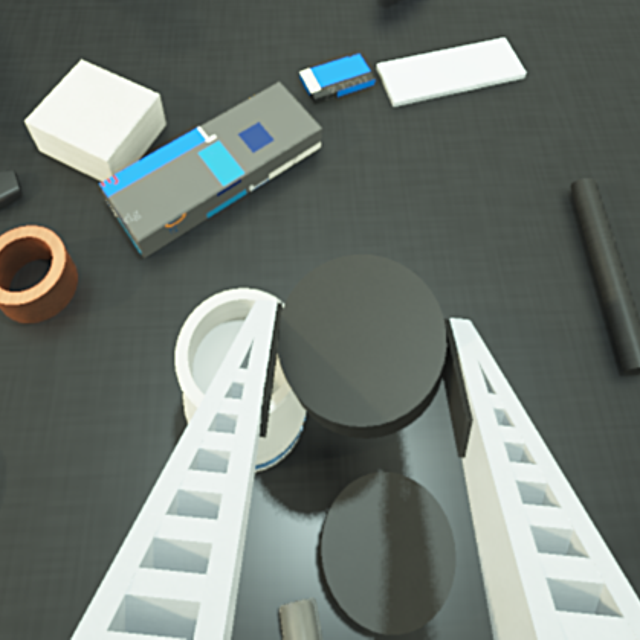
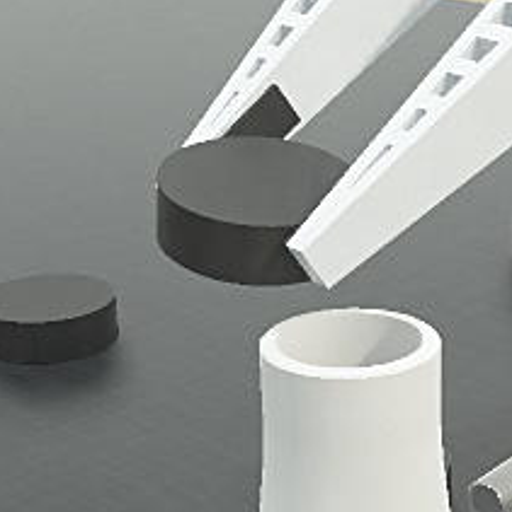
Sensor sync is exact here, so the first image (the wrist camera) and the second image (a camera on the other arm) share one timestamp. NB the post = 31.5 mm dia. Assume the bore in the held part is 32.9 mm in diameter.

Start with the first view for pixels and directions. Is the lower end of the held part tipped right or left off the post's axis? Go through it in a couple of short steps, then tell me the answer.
Lower end at [364, 350]
10 mm back along its center line: [360, 336]
If it were straight, that would be at [369, 337]
The difference has a component of 8.4 px left
At about 4.59 px/mm, that's 8.4 / 4.59 = 1.8 mm
Its tail end leans asin(1.8 / 10) = 10° that way, so its lower end points right
=> Right
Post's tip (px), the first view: [240, 350]
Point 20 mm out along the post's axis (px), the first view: [237, 324]
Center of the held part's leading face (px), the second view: [256, 238]
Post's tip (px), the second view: [349, 339]
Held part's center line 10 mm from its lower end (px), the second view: [259, 189]
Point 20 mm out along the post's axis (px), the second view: [346, 230]
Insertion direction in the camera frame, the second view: [0.02, 0.91, 0.42]
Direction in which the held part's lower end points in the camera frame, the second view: [-0.09, 0.83, 0.54]
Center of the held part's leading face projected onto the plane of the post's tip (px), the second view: [259, 294]
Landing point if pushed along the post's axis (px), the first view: [359, 363]
